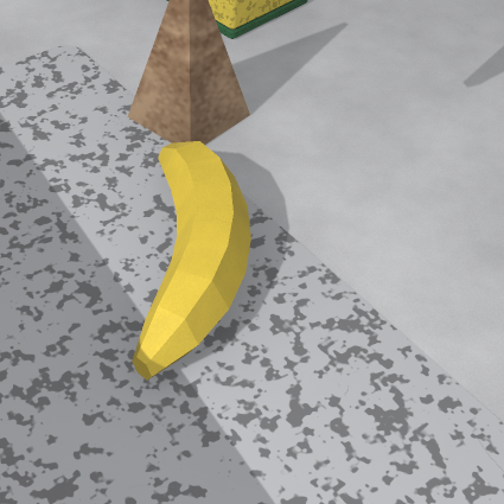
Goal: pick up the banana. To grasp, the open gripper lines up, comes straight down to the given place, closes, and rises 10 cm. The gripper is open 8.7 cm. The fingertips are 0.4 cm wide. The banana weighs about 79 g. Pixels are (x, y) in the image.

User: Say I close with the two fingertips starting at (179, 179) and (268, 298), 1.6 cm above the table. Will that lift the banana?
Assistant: No
